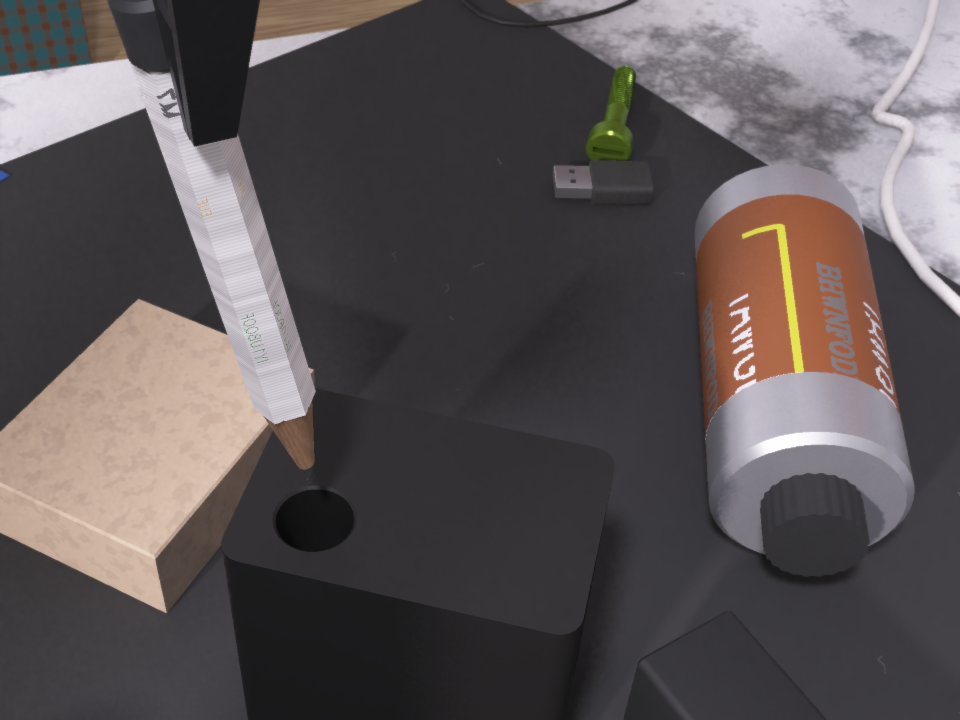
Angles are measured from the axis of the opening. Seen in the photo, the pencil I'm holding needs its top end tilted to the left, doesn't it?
No

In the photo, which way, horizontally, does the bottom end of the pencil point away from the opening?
Right

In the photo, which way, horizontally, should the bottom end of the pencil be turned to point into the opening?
Left

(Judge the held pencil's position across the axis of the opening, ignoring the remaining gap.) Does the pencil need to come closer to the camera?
Yes.

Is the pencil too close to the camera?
No.

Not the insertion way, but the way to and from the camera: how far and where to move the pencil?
1.2 mm closer to the camera
